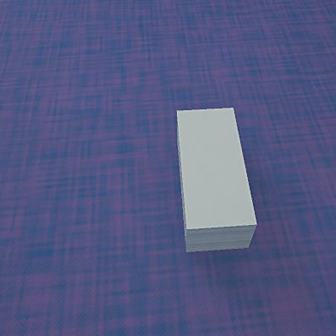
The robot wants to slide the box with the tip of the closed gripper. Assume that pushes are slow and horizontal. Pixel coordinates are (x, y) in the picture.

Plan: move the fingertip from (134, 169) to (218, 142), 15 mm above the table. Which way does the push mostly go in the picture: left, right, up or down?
right

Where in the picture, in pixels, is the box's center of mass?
(210, 176)

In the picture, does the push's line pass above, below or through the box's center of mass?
Above it

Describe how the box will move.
It slides, and turns clockwise by about 45° (seen from above).
